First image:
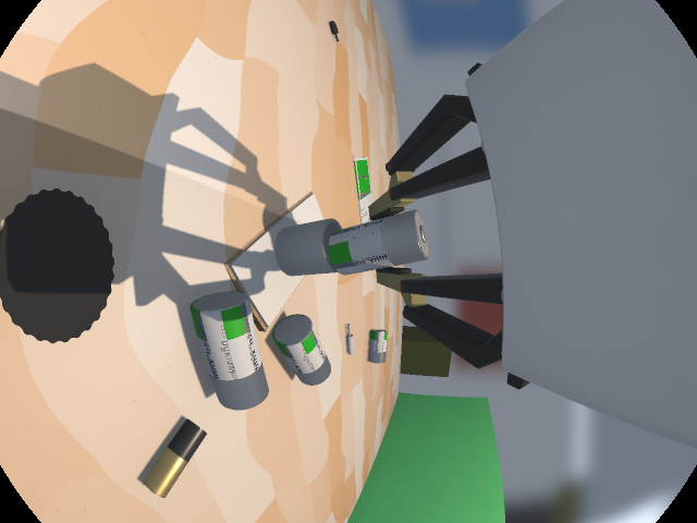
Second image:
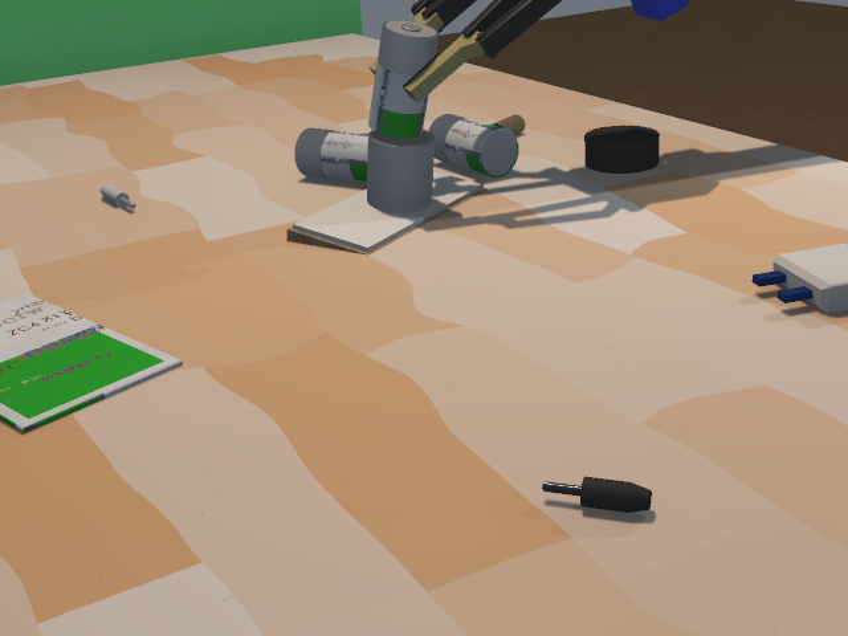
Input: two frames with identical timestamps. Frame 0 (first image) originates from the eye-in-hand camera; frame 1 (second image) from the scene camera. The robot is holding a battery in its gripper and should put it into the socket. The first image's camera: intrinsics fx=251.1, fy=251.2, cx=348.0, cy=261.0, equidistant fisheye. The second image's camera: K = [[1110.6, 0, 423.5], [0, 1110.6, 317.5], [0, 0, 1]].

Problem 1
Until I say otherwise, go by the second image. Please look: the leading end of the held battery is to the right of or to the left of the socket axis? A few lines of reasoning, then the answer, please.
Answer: Leading end at [395, 128], socket at [401, 135]
Gap along the axis ≈ 2.9 mm
Pushed straight in, it lands at [395, 132]
Its miss has a component of 6.6 px left
Scale that way ≈ 1.67 px/mm
Offset = 6.6 / 1.67 = 4.0 mm
Answer: Left
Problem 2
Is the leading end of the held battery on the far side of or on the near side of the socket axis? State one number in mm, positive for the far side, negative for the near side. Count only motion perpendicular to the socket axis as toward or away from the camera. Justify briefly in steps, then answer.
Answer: The second image: leading end at [395, 128], socket at [401, 135]
The first image: leading end at [341, 253], socket at [335, 245]
Let g be the gap along the axis, d the offset away from the second image's camera, and s the offset to the right in the second image
s ≈ -4.0 mm
In the second image it looks 4.3 mm out along the axis: 0.95 g + 0.31 d = 4.3
In the first image it looks 6.2 mm across the axis (down is positive): 0.87 d - 0.5 s = 6.2
Solving: g = 3.0 mm, d = 4.8 mm
Answer: 4.8
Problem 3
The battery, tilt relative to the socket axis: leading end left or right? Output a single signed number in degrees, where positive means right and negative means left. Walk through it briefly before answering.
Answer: Leading end at [395, 128]
50 mm back along its center line: [408, 47]
If it were straight, that would be at [398, 45]
The difference has a component of 9.9 px right
At about 1.73 px/mm, that's 9.9 / 1.73 = 5.7 mm
Its rear end leans asin(5.7 / 50) = 7° that way, so its leading end points left
Answer: -7
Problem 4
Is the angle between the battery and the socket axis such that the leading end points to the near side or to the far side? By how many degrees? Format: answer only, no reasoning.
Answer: Far side, 3°
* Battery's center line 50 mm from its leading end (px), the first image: [406, 238]
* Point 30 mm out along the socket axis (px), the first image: [374, 240]
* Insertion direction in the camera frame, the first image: [-0.91, 0.09, 0.41]
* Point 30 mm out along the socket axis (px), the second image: [403, 86]
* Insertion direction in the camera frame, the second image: [-0.05, 0.89, 0.46]
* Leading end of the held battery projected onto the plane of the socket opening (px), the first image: [337, 253]
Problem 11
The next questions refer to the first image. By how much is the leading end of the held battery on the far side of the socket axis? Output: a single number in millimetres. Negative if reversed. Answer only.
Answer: 1.1
